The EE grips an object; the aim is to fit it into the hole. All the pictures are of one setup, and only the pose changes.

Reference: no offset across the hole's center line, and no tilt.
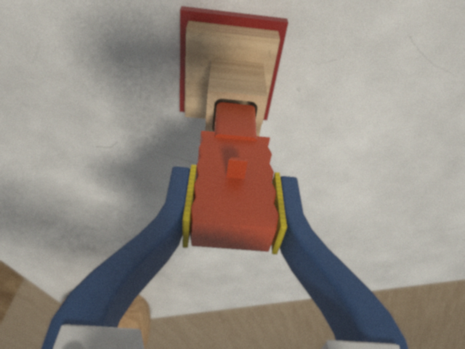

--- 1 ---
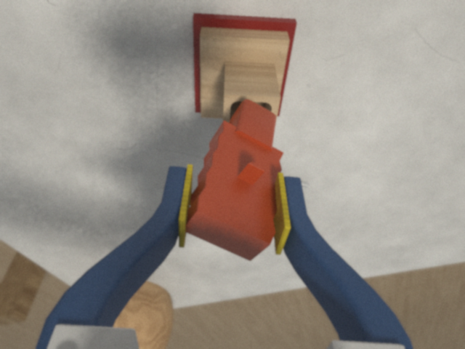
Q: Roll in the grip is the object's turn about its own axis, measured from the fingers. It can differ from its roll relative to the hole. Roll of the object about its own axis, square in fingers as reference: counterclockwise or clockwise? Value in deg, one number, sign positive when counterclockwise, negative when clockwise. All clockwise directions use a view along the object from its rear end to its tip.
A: -21
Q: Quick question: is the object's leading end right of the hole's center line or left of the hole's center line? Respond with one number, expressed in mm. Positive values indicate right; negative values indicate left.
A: 1
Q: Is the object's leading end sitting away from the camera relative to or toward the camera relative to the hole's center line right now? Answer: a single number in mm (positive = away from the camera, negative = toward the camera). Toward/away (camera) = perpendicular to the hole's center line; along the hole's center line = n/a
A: -6
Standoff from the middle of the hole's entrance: 8 mm

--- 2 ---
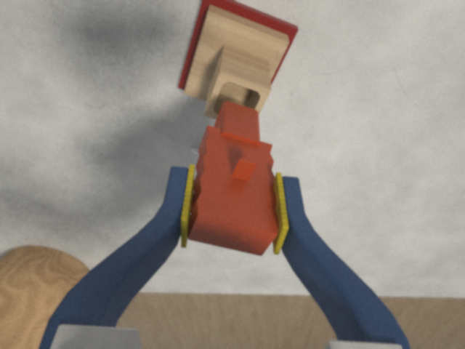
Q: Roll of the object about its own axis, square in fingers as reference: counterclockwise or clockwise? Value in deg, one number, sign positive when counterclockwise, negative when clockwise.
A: -13
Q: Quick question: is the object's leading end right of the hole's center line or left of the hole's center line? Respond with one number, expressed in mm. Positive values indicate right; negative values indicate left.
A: 0
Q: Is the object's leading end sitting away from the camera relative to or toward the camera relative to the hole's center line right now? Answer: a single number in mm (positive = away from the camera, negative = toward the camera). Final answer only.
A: -1
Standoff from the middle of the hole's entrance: 16 mm

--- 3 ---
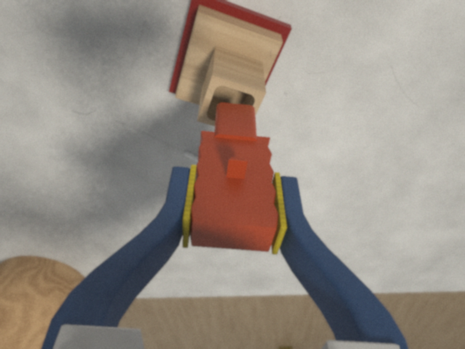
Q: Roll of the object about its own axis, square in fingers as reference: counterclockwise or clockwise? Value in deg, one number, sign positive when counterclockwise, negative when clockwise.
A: 0
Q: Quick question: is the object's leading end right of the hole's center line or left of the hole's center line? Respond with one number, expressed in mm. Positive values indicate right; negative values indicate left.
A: 2
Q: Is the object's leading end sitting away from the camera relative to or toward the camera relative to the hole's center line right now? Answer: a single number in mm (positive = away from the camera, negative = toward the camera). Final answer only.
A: 0
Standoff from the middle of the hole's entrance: 9 mm

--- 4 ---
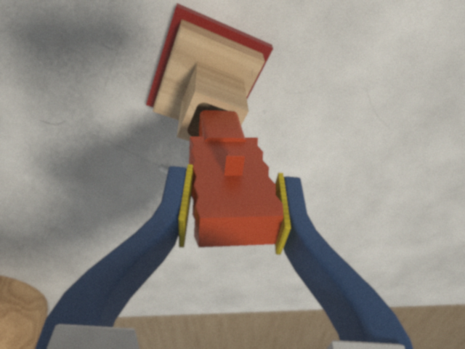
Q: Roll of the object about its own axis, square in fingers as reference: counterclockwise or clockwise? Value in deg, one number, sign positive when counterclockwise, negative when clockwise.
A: 0
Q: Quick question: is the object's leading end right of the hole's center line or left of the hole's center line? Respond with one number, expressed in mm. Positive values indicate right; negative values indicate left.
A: 3
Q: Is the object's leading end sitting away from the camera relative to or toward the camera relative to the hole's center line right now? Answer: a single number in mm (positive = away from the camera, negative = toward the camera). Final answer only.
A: 0
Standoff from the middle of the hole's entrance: 2 mm

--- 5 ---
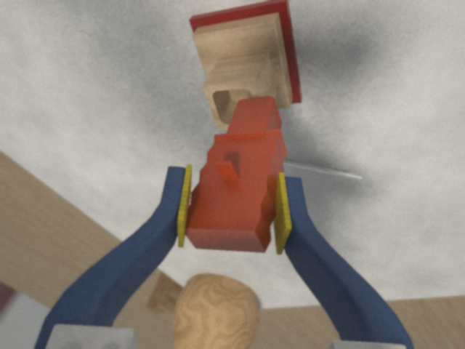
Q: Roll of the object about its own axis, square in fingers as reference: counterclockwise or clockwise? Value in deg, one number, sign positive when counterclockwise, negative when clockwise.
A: 25
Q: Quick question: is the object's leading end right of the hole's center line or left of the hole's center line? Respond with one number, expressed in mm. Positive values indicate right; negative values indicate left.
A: 12
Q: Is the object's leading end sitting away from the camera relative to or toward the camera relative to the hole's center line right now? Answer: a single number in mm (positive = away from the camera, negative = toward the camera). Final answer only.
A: -10
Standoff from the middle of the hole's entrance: 9 mm

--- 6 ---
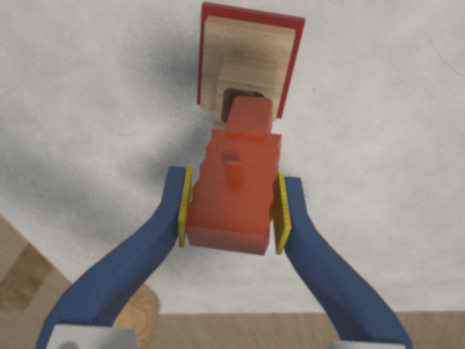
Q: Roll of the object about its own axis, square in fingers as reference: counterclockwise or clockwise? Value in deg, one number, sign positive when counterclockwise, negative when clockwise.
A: 10
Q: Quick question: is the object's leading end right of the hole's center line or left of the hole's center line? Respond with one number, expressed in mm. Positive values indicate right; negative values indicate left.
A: 5
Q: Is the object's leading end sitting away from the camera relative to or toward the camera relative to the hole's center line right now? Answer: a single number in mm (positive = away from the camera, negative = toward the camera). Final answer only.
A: -4
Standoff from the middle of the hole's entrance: 8 mm

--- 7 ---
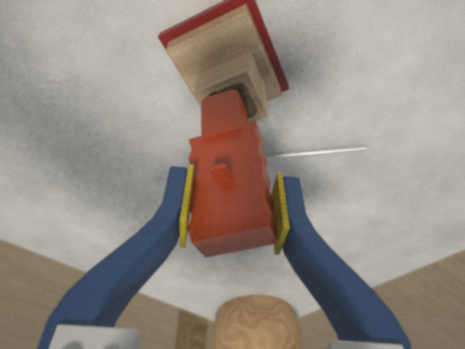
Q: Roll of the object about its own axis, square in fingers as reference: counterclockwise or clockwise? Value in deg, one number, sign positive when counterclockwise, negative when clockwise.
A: 23
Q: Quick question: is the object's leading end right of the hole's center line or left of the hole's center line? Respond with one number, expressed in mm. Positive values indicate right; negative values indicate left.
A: -4
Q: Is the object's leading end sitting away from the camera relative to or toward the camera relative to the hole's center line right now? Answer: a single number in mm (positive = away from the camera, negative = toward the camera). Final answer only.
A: -3
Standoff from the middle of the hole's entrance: 7 mm
